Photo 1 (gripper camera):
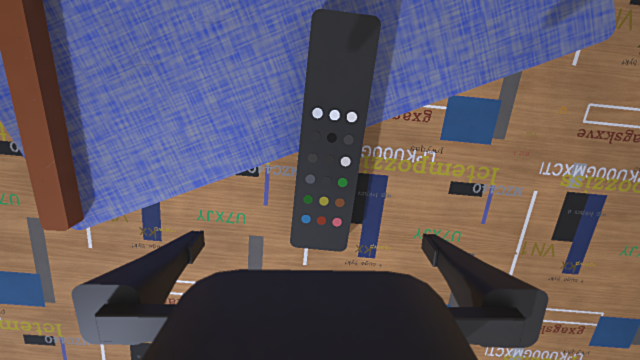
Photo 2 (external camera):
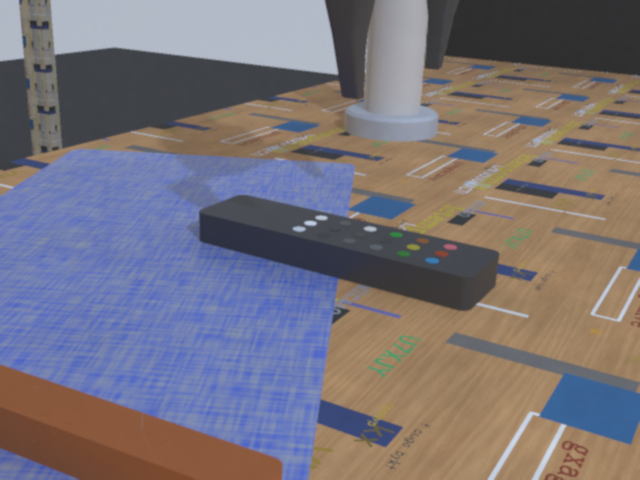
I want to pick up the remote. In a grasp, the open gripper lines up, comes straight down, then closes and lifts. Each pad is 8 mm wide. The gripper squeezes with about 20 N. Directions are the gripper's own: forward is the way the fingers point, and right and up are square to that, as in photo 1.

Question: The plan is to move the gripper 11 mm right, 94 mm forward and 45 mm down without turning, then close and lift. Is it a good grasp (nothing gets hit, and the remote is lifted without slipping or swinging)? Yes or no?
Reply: Yes

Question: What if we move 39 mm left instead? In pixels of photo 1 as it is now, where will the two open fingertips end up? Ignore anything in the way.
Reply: (123, 236) and (342, 239)

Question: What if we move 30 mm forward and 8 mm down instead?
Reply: (222, 226) and (404, 228)
